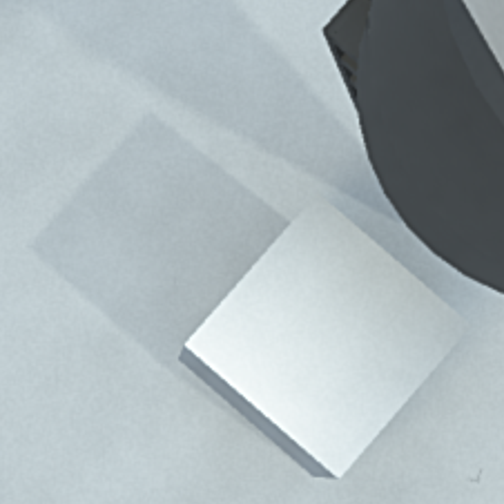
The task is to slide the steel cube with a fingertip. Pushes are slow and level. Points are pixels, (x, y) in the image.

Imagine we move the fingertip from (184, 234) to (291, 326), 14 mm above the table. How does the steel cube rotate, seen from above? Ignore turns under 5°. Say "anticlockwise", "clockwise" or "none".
none
